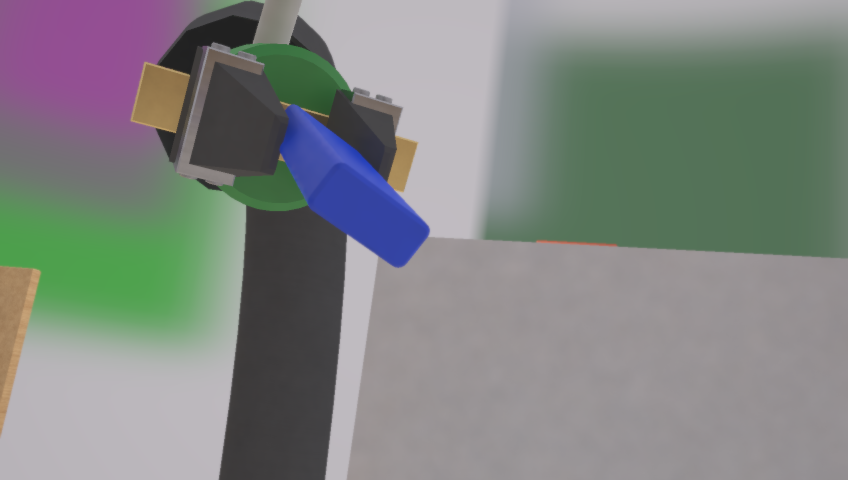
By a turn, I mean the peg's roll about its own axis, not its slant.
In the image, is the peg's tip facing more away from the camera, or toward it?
toward

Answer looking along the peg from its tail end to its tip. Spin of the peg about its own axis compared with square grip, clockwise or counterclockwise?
counterclockwise

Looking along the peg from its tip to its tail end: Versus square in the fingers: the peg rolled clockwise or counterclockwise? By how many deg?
clockwise, 21 deg
